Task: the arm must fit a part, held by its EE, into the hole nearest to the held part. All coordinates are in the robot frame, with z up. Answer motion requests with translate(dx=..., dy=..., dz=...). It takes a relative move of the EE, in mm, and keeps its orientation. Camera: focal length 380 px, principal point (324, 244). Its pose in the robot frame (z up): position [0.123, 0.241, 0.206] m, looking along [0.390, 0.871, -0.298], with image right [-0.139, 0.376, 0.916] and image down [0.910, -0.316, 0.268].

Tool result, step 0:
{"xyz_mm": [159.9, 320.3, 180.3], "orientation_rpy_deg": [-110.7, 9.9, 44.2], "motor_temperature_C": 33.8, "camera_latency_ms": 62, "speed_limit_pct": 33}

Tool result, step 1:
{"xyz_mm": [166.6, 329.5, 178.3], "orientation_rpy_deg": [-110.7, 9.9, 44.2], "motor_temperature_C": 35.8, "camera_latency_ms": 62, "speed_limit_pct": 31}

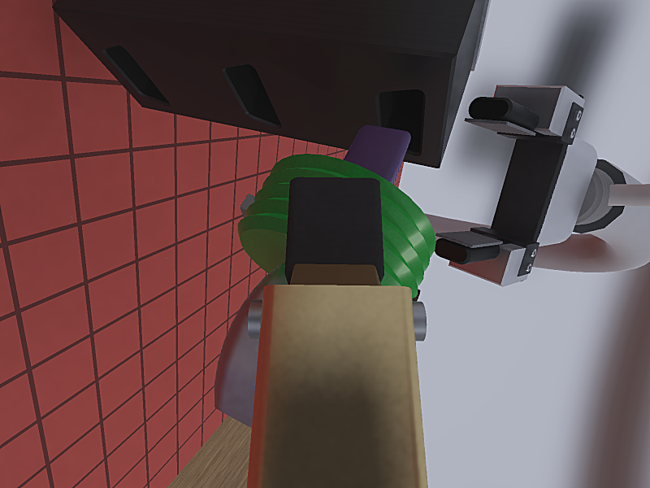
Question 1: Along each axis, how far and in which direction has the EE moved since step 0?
[6.7, 9.2, -2.0]

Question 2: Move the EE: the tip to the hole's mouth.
translate(dx=-9.4, dy=23.7, dz=-0.3)
